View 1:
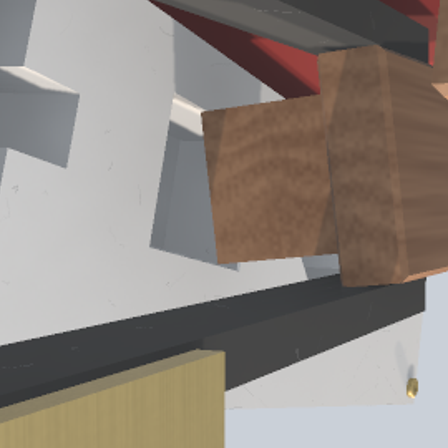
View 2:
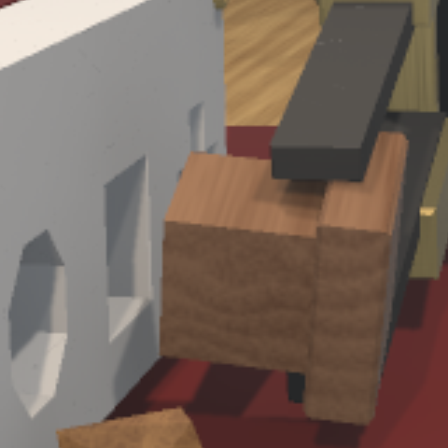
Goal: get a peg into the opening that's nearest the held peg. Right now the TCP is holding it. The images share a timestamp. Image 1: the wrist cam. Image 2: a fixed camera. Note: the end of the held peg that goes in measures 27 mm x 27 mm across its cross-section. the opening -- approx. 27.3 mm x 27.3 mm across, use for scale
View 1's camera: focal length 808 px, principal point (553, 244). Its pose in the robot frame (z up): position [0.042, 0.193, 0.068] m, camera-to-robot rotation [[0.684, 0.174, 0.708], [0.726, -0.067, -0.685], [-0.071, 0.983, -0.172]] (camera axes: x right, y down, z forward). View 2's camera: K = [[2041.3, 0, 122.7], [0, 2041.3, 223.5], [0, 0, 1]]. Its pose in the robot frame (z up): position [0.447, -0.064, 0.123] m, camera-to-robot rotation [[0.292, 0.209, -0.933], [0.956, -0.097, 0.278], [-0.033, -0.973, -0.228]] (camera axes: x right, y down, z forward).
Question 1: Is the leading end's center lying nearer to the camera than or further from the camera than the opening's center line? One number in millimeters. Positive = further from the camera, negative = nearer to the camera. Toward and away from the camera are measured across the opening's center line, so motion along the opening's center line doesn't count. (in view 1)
2
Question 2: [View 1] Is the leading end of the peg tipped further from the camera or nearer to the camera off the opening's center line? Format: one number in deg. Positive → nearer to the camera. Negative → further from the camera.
-4
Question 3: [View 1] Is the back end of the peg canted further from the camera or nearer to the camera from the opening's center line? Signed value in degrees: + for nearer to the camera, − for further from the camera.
4
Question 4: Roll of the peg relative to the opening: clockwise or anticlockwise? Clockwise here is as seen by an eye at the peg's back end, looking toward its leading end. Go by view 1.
anticlockwise
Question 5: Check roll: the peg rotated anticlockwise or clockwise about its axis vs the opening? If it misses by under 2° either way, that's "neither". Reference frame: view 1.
anticlockwise
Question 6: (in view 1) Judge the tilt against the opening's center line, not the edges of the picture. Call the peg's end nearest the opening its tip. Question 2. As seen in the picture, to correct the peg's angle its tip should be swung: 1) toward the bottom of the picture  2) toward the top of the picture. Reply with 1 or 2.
2
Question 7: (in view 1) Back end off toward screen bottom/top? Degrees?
Toward screen top, 7°
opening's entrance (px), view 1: (209, 188)
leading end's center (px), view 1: (255, 188)
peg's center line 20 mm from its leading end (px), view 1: (348, 177)
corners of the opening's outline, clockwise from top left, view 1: (175, 95), (256, 141), (238, 269), (151, 245)
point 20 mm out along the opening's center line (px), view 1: (305, 191)
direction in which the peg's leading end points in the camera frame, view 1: [-0.96, 0.08, 0.26]
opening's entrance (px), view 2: (129, 245)
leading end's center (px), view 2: (174, 251)
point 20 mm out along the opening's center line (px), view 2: (237, 249)
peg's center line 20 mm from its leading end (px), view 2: (286, 264)
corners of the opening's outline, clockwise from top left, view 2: (105, 186), (147, 155), (151, 298), (110, 339)
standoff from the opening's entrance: 9 mm
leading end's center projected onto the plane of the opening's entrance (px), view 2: (127, 250)
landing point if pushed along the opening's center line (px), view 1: (214, 187)
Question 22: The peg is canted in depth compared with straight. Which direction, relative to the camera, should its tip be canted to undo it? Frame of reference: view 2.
Away from the camera
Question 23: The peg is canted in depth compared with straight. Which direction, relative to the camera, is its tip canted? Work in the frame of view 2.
Toward the camera
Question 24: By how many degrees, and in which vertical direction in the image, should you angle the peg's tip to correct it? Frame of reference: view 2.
4° down
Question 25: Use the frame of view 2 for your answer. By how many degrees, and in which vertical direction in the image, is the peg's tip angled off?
4° up
